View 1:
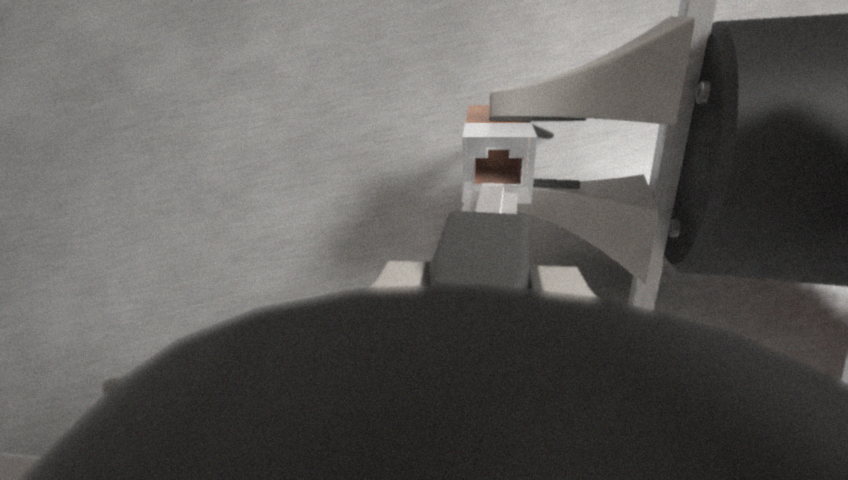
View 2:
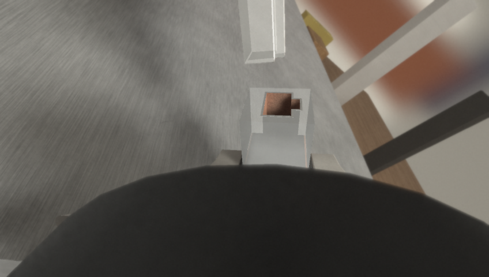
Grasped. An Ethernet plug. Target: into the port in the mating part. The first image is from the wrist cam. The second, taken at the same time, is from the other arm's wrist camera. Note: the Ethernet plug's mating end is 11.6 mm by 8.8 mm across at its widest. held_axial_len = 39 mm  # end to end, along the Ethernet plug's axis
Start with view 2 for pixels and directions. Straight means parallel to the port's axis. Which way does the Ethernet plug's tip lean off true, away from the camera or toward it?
Toward
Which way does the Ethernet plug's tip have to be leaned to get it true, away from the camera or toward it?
Away
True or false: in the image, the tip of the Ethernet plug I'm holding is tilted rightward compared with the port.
True
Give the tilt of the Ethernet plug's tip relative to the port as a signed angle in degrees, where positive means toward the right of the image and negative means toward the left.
+3°
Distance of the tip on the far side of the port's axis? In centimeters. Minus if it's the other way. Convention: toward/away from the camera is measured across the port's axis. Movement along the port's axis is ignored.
0.2
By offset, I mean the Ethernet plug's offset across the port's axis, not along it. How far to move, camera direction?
2 mm toward the camera.
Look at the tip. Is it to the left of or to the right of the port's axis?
left
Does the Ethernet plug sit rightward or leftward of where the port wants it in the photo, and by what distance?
Leftward, 4 mm
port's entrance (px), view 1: (497, 171)
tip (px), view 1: (492, 204)
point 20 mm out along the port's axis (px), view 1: (499, 200)
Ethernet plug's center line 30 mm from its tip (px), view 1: (479, 276)
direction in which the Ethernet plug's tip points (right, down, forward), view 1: [0.20, -0.51, 0.84]
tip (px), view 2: (261, 56)
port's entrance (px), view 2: (278, 103)
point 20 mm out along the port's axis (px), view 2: (280, 21)
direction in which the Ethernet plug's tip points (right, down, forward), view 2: [0.10, 0.85, 0.52]
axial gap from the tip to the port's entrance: 1.2 cm
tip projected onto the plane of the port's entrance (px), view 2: (262, 100)
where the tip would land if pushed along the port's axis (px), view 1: (491, 186)
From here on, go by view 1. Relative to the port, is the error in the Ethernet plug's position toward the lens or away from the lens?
Away from the lens
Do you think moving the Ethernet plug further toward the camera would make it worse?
No
